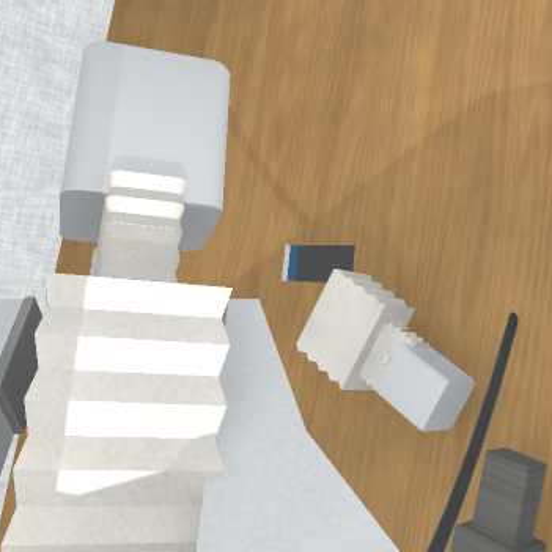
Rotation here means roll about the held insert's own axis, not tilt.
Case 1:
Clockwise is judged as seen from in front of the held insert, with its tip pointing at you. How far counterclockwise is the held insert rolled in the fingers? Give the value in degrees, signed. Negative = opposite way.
18
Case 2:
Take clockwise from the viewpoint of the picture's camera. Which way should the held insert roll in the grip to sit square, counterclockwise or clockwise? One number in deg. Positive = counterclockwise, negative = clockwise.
18
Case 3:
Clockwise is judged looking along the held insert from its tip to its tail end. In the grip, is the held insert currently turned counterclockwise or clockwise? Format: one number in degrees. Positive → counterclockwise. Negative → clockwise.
18
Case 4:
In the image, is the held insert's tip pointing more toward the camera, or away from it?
away
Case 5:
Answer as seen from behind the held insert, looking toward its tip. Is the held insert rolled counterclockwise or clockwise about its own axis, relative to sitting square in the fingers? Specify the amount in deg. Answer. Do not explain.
clockwise, 18°
